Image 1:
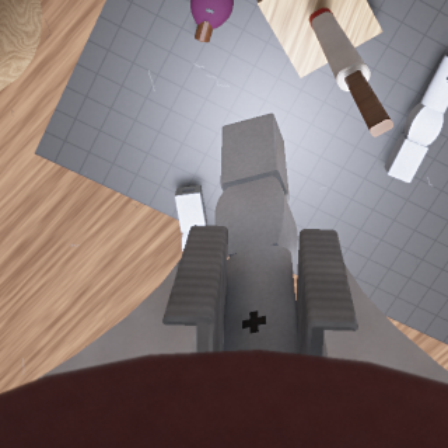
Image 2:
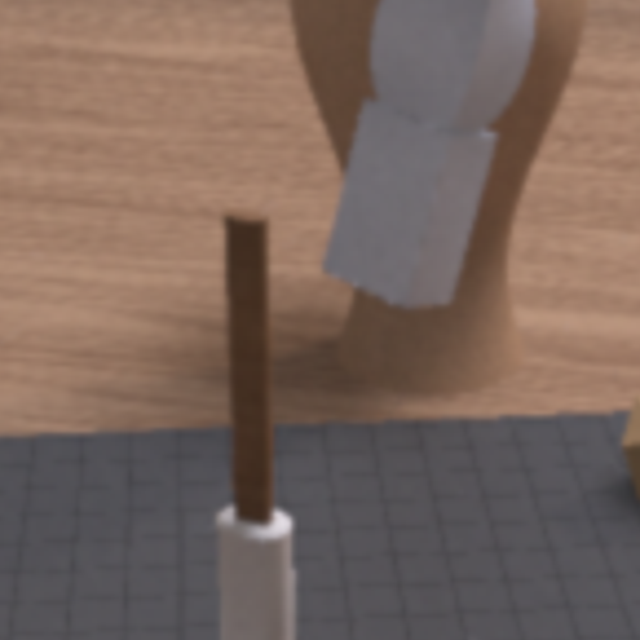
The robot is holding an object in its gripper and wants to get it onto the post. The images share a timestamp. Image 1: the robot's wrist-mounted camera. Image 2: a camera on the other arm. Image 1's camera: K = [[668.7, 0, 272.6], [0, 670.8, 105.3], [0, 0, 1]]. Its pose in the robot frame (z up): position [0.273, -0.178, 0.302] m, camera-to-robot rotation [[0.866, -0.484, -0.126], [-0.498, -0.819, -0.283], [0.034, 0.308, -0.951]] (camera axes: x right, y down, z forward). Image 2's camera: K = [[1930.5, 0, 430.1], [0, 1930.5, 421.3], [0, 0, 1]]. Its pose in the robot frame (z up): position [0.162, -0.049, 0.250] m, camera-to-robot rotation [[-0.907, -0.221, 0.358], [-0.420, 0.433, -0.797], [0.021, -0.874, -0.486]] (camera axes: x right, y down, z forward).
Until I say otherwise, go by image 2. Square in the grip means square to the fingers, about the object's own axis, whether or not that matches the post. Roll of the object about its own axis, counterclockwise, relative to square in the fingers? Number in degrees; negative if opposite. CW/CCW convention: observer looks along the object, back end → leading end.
+18
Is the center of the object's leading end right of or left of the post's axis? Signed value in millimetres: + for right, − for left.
+16.2
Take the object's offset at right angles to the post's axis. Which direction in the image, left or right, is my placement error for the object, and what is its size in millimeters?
Right, 16.2 mm
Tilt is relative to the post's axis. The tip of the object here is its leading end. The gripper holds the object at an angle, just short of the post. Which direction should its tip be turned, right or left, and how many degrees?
Right, 14 degrees
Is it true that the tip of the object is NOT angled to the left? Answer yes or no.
no
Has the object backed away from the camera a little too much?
No
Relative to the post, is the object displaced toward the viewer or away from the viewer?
Toward the viewer
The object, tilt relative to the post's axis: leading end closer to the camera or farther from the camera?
Closer
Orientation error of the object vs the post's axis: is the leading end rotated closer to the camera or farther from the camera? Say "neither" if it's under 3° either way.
Closer
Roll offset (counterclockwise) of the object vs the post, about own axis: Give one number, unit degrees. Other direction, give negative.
-13
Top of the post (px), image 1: (381, 127)
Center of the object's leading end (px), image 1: (253, 134)
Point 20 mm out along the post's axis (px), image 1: (400, 161)
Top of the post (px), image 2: (245, 214)
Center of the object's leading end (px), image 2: (385, 287)
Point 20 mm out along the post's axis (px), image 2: (241, 57)
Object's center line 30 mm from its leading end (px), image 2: (456, 23)
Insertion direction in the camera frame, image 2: [-0.02, 0.87, 0.49]
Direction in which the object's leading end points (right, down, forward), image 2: [-0.26, 0.92, 0.30]
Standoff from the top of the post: 1.8 mm
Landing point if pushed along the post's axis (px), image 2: (385, 302)
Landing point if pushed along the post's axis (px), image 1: (253, 131)
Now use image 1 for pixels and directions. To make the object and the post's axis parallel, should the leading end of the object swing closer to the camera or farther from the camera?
Farther
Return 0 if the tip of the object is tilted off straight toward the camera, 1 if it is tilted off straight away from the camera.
0
